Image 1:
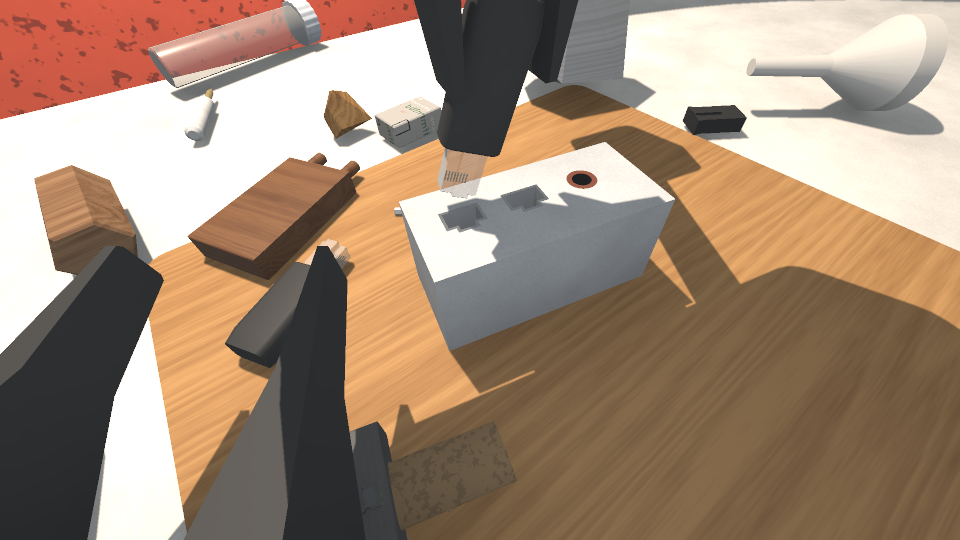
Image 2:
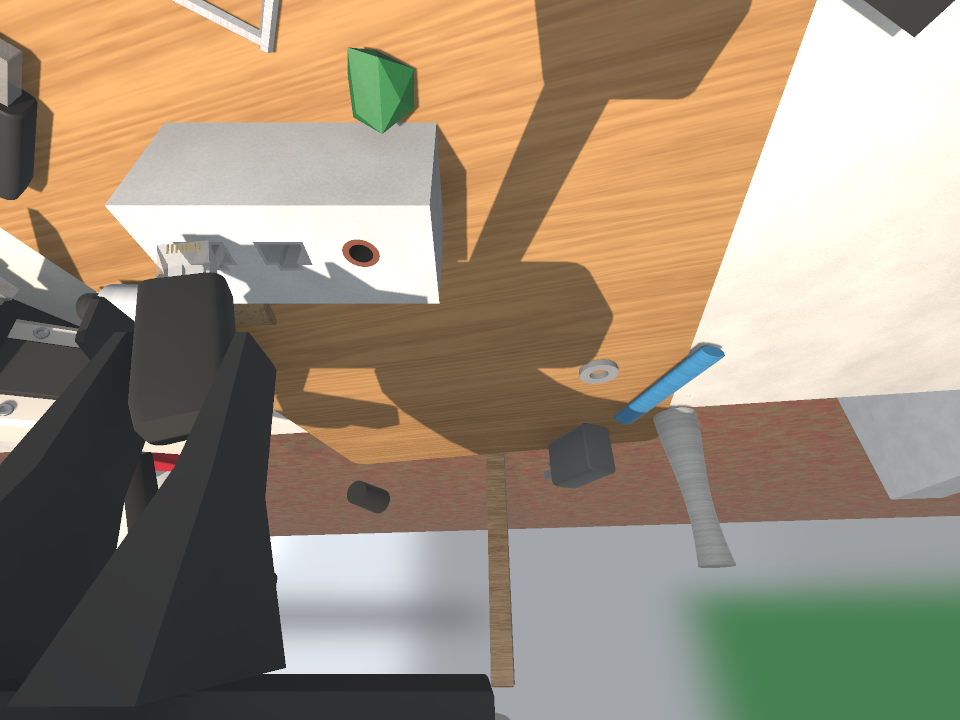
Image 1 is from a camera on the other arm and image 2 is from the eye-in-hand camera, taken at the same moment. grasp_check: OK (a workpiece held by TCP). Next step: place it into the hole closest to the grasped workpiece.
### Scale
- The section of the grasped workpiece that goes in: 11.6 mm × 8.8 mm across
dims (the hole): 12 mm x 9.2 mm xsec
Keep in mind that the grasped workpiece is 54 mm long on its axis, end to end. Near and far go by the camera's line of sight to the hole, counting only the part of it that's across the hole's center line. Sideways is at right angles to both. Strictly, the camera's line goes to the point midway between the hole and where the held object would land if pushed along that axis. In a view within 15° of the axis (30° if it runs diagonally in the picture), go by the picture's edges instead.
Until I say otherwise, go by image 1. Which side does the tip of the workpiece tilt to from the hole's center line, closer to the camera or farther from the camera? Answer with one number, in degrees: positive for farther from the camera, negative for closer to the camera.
-6

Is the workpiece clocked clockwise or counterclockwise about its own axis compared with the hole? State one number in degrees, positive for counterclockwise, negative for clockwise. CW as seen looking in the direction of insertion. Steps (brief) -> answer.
Across its tip, its midline runs from [438, 186] to [473, 190]
Matched to the hole, that would run from [439, 188] to [472, 189]
So it's rolled about 10° clockwise
Final answer: -10

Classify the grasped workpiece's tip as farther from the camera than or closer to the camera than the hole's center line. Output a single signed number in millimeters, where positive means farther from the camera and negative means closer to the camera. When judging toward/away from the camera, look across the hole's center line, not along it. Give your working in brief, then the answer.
Image 1: tip at [456, 188], hole at [462, 216]
Image 2: tip at [188, 252], hole at [206, 253]
Let g be the gap along the axis, d the offset away from image 1's camera, and s the offset to the right in image 1
s ≈ -1.0 mm
In image 1 it looks 9.1 mm out along the axis: 0.75 g + 0.66 d = 9.1
In image 2 it looks 1.6 mm out along the axis: 0.79 g - 0.56 d - 0.26 s = 1.6
Solving: g = 6.4 mm, d = 6.6 mm
Final answer: 6.6

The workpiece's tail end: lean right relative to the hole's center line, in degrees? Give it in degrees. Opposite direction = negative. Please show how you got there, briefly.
Tip at [456, 188]
50 mm back along its center line: [505, 8]
If it were straight, that would be at [435, 5]
The difference has a component of 71.6 px right
At about 4.32 px/mm, that's 71.6 / 4.32 = 16.6 mm
Its tail end leans asin(16.6 / 50) = 19° that way, so its tip points left
Final answer: 19
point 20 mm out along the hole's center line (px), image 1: [456, 163]
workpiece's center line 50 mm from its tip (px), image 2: [188, 411]
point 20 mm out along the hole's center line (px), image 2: [180, 307]
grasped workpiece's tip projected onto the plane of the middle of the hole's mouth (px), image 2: [196, 235]
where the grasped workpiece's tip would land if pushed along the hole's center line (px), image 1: [458, 203]
